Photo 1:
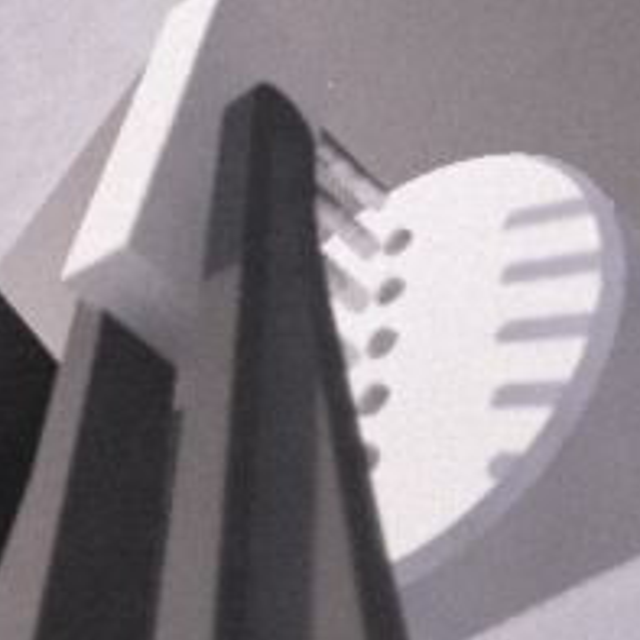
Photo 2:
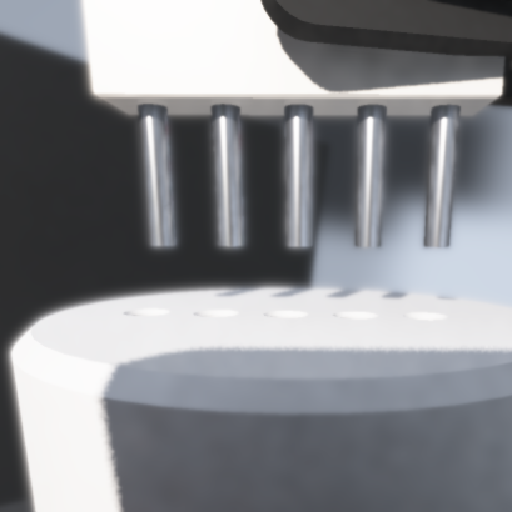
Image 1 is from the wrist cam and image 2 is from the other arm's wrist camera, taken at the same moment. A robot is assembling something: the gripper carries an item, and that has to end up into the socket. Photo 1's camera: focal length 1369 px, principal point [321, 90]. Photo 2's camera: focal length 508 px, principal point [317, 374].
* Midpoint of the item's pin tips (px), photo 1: [361, 303]
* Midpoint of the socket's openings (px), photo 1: [382, 341]
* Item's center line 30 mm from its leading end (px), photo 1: [171, 131]
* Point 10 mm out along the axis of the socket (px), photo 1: [325, 290]
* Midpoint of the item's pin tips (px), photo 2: [299, 246]
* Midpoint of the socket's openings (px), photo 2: [285, 314]
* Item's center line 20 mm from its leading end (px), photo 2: [298, 53]
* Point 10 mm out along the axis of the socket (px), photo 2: [285, 223]
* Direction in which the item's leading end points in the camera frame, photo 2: [-0.01, 0.96, 0.27]
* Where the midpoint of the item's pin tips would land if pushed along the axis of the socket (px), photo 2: [299, 310]
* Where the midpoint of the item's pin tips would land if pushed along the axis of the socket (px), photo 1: [403, 341]
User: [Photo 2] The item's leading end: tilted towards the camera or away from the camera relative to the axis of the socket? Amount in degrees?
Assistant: 0°
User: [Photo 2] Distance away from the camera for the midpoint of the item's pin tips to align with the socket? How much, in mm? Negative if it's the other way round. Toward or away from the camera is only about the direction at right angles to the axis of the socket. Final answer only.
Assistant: -3.2
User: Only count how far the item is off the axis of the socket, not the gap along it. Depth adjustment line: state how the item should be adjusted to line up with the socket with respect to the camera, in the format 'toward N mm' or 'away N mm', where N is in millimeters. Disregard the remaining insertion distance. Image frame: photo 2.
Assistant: toward 3.2 mm
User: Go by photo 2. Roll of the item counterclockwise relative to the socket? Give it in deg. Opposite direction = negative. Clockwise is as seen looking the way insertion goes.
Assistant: 0
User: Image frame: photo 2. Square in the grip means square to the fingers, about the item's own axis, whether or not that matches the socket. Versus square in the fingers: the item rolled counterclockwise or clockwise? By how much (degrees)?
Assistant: Clockwise, 12°
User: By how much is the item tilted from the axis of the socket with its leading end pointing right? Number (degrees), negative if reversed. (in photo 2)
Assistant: 0
